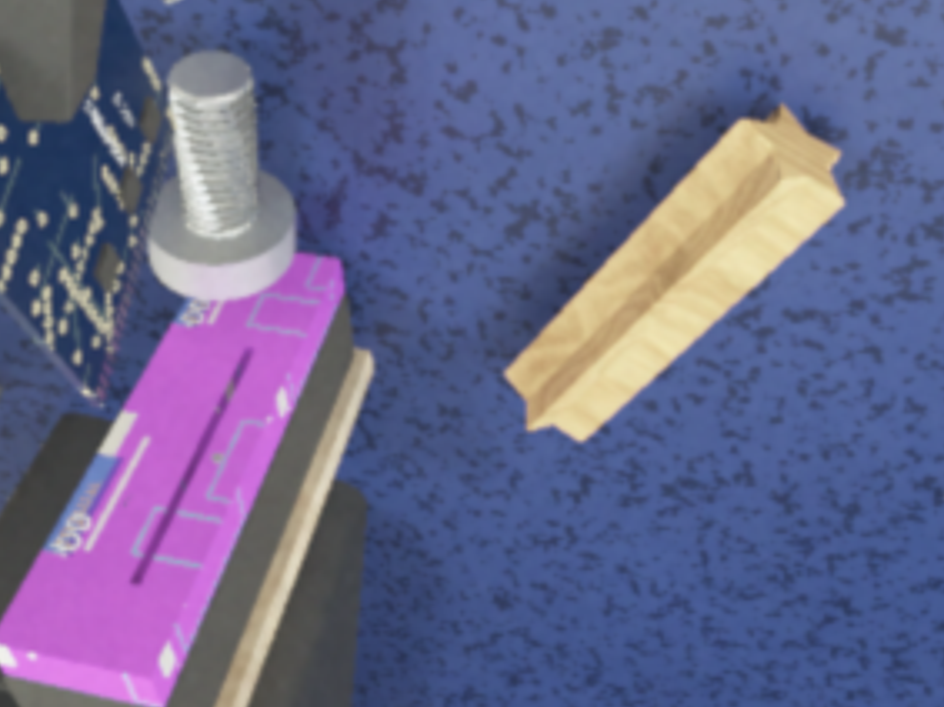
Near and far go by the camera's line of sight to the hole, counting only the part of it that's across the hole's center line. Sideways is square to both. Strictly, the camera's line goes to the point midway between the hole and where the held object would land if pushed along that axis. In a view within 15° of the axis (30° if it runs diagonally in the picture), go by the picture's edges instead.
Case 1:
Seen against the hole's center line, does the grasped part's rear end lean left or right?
left
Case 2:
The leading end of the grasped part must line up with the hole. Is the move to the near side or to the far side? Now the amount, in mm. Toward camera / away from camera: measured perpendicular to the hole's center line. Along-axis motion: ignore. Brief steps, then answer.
Leading end at (139, 254), hole at (198, 454)
Gap along the axis ≈ 47.3 mm
Pushed straight in, it lands at (188, 428)
Its miss has a component of 28.1 px to the far side
Scale that way ≈ 4.13 px/mm
Offset = 28.1 / 4.13 = 6.8 mm
Answer: near side, 6.8 mm
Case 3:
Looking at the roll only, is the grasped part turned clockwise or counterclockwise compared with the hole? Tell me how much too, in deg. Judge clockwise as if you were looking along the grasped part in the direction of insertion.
counterclockwise, 8 deg
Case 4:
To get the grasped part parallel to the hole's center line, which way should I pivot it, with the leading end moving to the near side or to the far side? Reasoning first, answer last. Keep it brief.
Leading end at (139, 254)
30 mm back along its center line: (77, 155)
If it were straight, that would be at (99, 113)
The difference has a component of 28.8 px to the near side
At about 3.97 px/mm, that's 28.8 / 3.97 = 7.3 mm
Its rear end leans asin(7.3 / 30) = 14° that way, so its leading end points to the far side
Answer: near side
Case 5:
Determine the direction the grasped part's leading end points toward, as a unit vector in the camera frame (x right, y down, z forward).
[0.04, 0.57, 0.82]
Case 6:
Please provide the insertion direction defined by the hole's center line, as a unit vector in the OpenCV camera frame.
[0.00, 0.78, 0.63]
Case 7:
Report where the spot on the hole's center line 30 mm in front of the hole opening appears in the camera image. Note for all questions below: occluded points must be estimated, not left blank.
(168, 350)
